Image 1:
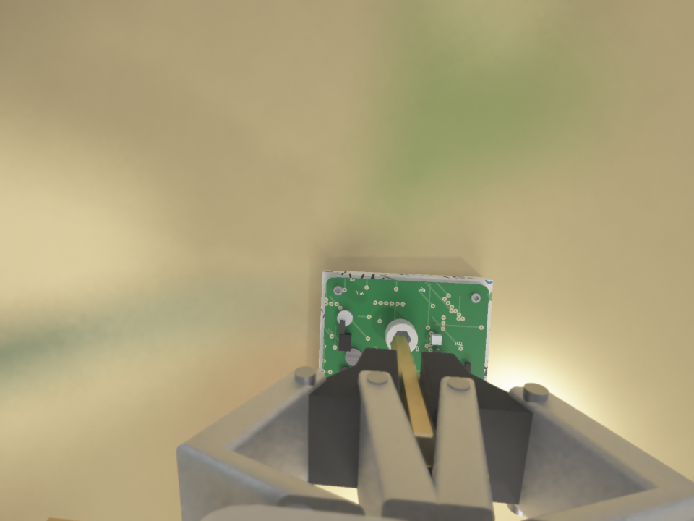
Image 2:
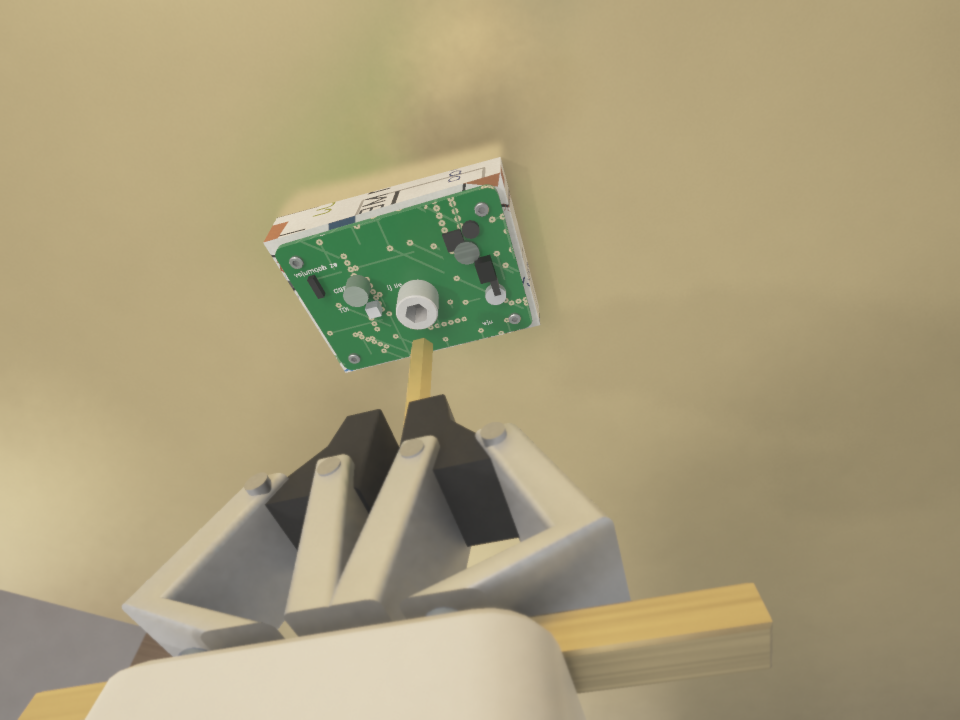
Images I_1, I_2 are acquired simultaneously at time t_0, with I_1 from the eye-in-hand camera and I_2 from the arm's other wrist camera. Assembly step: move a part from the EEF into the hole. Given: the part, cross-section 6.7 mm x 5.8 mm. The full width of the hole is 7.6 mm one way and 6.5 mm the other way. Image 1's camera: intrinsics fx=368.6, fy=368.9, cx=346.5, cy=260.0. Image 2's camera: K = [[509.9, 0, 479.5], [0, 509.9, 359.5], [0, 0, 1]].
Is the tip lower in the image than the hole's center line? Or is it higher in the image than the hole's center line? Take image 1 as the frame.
higher

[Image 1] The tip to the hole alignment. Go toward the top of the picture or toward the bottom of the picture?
down

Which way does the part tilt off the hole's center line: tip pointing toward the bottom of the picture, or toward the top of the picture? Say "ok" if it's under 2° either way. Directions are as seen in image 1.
ok

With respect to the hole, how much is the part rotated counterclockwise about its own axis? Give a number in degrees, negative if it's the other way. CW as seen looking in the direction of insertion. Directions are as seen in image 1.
0

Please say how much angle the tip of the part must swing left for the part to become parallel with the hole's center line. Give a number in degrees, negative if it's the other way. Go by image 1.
0
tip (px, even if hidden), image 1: (399, 343)
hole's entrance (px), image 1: (401, 339)
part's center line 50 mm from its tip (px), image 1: (411, 399)
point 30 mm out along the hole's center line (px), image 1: (407, 362)
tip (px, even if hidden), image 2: (422, 345)
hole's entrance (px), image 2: (416, 313)
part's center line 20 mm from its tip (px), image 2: (418, 395)
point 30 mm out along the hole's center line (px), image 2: (410, 381)
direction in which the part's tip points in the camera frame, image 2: [-0.03, -0.66, 0.75]
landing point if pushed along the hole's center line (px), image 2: (424, 316)
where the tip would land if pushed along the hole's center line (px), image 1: (397, 334)
